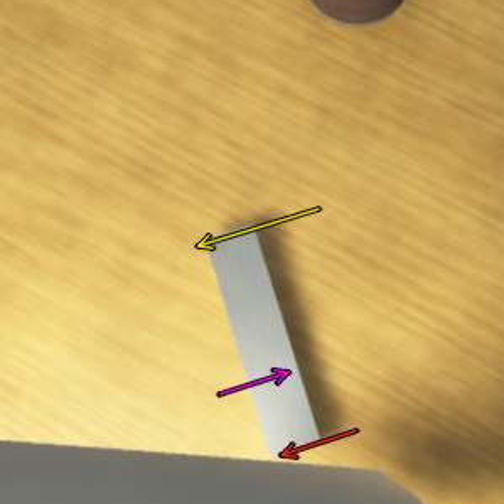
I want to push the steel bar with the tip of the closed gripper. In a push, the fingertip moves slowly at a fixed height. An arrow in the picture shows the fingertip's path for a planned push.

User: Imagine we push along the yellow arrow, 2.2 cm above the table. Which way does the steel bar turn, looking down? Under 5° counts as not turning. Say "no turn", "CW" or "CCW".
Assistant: CCW
